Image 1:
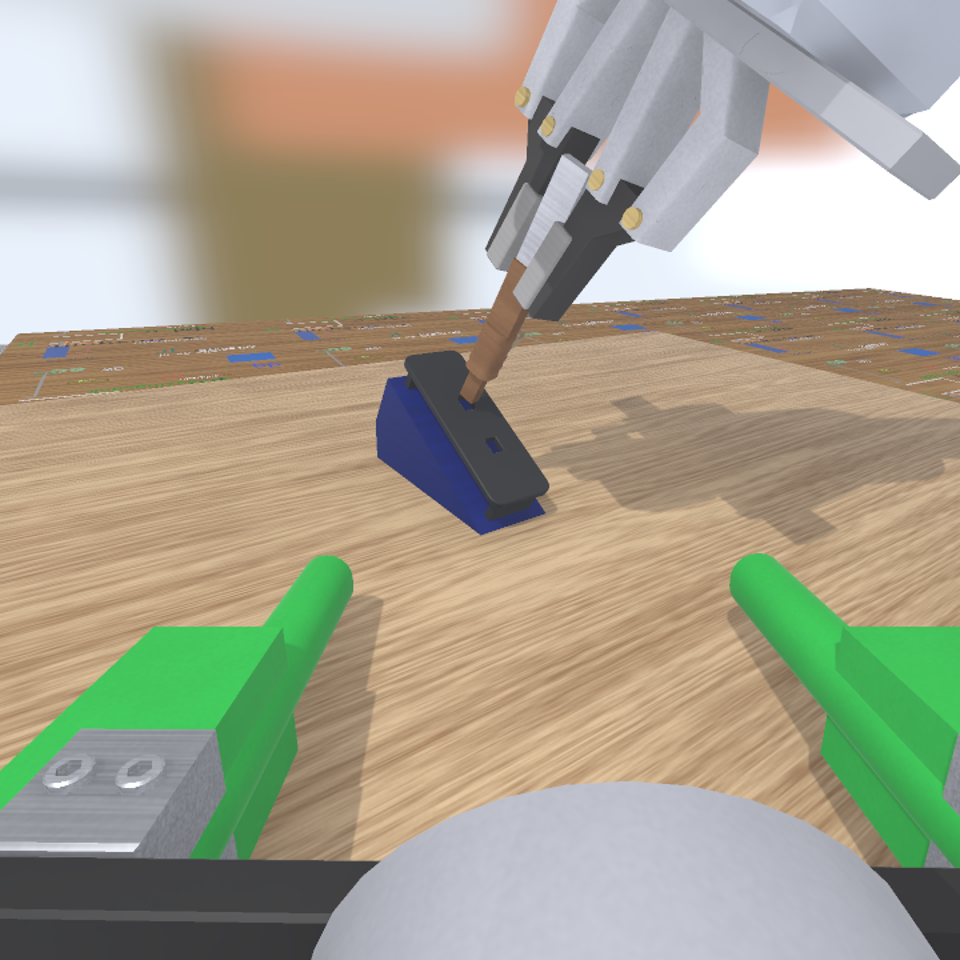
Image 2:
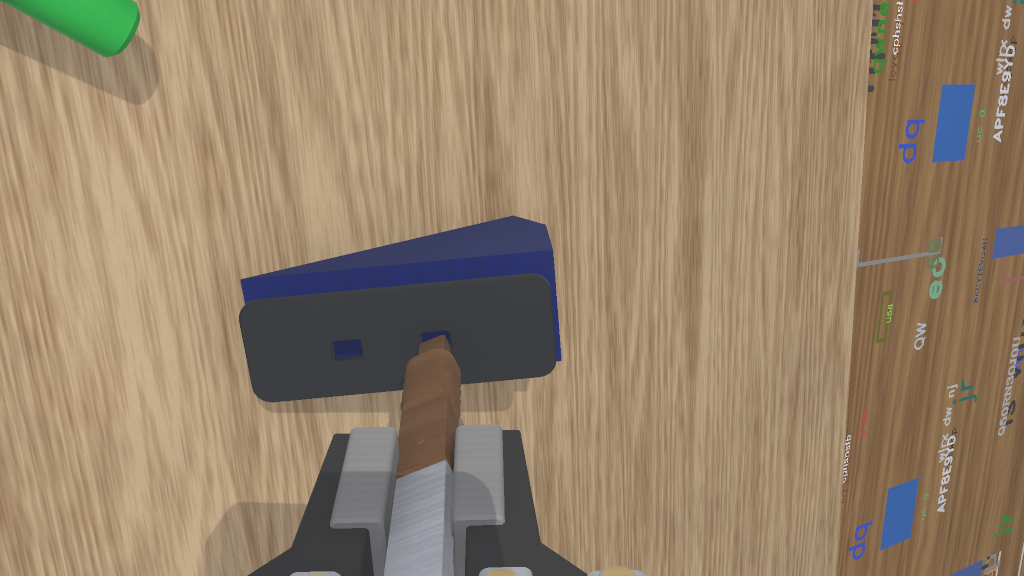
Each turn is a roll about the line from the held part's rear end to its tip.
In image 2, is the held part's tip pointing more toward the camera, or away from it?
Away
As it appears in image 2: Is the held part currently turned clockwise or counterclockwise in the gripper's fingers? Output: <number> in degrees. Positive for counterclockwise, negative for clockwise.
22
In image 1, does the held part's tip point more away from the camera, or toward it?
Away
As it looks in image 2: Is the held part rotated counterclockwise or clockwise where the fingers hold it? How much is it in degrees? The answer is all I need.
22 deg counterclockwise
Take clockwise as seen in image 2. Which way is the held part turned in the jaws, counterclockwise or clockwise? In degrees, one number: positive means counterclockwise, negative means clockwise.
22
